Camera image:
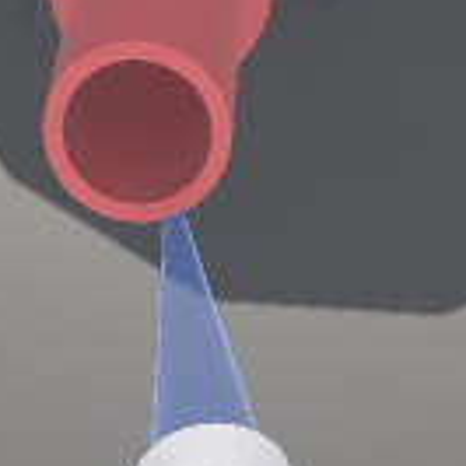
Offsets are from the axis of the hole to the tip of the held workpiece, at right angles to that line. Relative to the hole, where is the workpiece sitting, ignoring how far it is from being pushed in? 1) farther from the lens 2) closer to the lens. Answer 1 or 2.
1

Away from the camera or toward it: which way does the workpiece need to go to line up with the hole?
toward

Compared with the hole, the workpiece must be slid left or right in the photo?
Left

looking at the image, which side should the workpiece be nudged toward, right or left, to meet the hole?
left

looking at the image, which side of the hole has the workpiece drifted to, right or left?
right

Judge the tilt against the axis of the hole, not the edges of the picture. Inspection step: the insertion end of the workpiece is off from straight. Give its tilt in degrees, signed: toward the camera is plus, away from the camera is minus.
9°

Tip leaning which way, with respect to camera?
Toward the camera.

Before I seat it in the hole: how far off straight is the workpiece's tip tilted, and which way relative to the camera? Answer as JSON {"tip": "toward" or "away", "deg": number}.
{"tip": "toward", "deg": 9}

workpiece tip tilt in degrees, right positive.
-8
